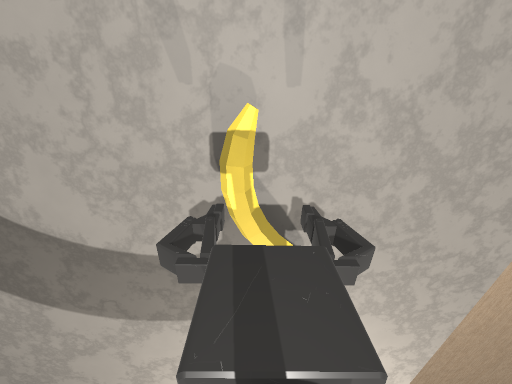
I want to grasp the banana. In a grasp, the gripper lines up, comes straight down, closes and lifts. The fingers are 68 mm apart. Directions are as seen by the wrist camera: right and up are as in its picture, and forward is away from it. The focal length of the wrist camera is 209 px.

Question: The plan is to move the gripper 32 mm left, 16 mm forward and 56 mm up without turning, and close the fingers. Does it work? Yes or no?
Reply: Yes

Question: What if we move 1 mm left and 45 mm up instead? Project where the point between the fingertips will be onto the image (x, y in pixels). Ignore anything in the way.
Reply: [262, 163]

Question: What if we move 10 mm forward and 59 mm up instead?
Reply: [262, 149]
